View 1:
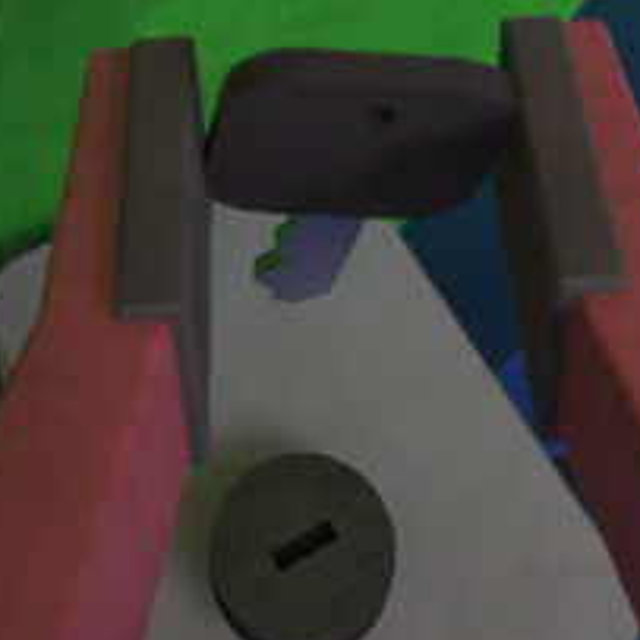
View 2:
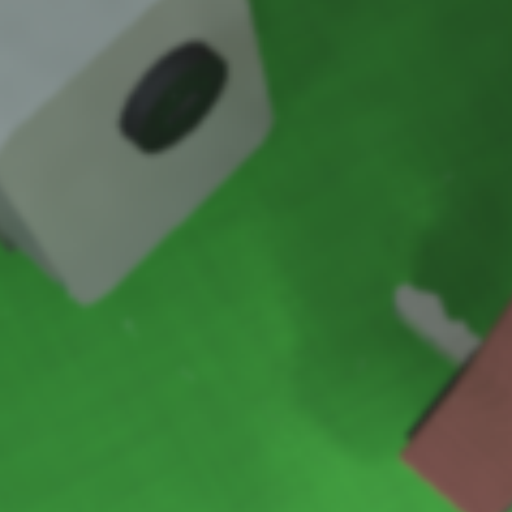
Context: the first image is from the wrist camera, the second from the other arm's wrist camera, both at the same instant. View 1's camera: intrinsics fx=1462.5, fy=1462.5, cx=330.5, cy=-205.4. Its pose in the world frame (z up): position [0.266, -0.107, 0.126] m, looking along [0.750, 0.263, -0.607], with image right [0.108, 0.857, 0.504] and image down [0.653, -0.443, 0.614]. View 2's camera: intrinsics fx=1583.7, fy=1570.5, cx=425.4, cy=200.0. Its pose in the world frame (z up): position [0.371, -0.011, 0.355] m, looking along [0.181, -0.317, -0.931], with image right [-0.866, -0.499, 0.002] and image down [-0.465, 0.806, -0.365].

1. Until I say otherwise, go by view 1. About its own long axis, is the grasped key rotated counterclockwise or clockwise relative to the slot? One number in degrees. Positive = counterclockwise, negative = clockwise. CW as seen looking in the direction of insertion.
-27
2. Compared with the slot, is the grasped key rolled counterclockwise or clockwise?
clockwise
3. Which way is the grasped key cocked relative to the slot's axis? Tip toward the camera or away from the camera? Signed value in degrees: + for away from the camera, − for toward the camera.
+6
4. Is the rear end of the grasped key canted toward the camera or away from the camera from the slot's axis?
toward
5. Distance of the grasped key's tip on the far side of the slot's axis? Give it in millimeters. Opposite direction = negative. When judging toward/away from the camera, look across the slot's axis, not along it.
+5
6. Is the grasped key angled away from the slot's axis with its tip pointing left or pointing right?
left
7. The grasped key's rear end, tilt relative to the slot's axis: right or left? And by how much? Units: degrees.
right, 8°
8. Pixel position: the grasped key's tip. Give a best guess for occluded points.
(285, 291)
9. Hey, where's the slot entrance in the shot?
(303, 546)
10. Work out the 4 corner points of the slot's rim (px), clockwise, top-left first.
(268, 553), (327, 519), (338, 538), (278, 573)
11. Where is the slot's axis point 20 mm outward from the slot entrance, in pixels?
(313, 484)
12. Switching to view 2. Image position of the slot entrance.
(184, 106)
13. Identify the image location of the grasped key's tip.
(399, 291)
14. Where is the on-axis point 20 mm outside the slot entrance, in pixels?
(255, 167)
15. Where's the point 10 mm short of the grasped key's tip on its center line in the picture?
(435, 322)
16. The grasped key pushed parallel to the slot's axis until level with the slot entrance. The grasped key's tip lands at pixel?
(195, 116)
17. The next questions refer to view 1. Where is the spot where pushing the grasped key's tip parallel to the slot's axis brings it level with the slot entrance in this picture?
(263, 498)
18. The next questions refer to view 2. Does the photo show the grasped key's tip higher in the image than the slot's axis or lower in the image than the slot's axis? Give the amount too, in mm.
0 mm
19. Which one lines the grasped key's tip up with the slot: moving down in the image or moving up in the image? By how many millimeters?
0 mm
